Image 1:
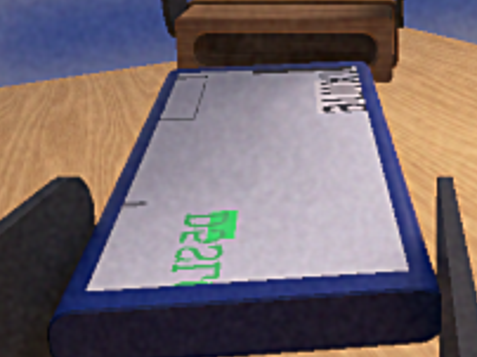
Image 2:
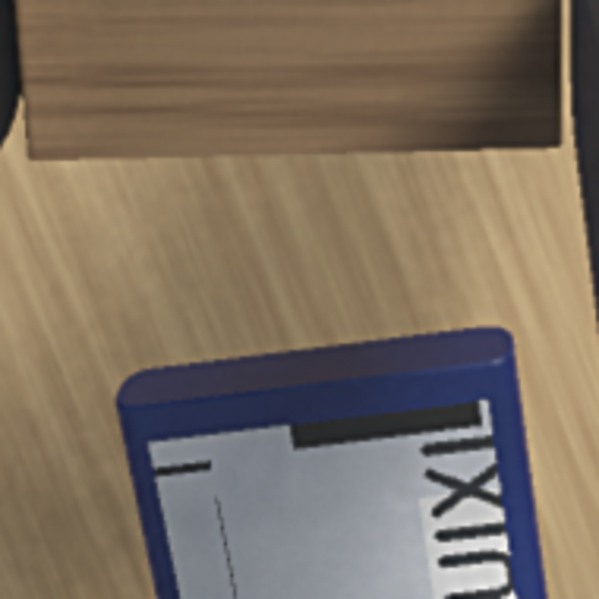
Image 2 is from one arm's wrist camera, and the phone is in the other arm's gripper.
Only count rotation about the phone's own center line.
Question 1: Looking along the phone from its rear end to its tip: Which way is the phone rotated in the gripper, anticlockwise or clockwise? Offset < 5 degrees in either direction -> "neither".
neither

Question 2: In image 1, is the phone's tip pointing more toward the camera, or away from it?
Away

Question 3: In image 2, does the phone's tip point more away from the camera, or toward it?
Toward
